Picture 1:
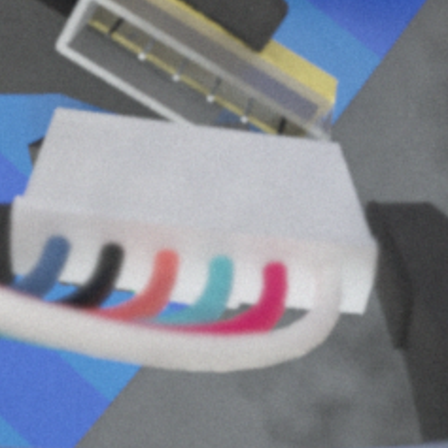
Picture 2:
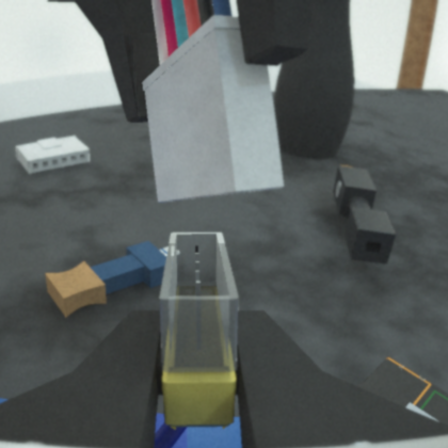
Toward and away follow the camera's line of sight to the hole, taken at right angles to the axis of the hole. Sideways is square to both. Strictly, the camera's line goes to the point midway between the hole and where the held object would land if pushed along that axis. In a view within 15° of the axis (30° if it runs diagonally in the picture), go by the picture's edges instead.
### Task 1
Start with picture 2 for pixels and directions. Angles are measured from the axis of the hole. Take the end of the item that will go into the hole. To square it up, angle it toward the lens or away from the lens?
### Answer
Away from the lens
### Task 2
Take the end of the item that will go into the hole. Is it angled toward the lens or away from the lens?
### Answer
Toward the lens
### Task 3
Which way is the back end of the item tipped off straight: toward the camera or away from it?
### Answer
The back end is tipped away from the camera.
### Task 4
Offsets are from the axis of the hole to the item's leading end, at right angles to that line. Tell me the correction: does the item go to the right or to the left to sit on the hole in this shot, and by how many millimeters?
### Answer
To the left, 2 millimeters
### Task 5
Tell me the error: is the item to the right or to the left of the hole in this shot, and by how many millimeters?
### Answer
To the right, 2 millimeters
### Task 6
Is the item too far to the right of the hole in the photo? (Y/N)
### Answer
Y
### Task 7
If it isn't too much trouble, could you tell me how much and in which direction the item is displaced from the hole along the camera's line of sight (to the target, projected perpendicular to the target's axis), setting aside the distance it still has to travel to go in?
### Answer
5 mm away from the camera
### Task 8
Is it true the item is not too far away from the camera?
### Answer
No
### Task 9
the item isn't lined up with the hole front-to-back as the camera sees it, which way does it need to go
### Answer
forward, toward the camera
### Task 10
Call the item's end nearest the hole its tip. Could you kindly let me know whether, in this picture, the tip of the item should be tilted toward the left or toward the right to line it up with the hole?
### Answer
The tip should be tilted toward the left.
